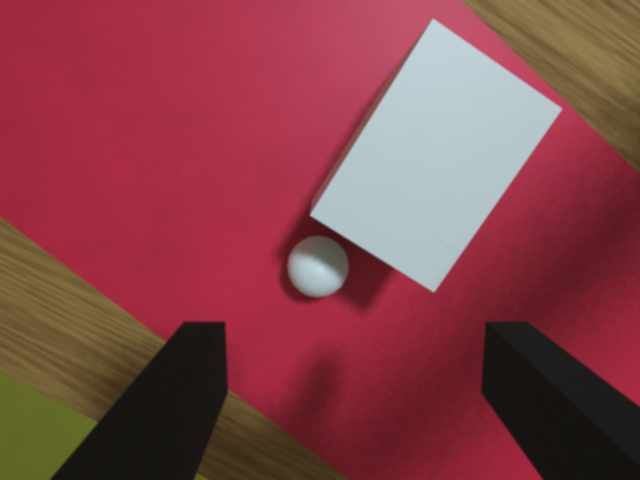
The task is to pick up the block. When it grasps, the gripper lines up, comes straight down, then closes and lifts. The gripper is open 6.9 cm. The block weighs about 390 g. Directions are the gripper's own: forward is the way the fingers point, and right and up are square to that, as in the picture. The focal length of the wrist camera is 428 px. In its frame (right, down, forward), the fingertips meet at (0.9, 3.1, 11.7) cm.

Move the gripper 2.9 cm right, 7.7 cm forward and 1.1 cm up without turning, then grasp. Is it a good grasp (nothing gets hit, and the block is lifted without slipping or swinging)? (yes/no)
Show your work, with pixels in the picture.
Open fingertips: (329, 255) and (483, 255)
Their height above the table: 6.7 cm
Way in: clear.
The fingers overlap it by 0.7 cm from their tips.
They meet a corner or a slope.
That's too steep for friction to hold.
Answer: no

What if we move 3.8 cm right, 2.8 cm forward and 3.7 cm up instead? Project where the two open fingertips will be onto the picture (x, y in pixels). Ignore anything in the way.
(360, 210) and (573, 210)

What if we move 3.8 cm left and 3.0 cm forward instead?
(135, 316) and (338, 315)
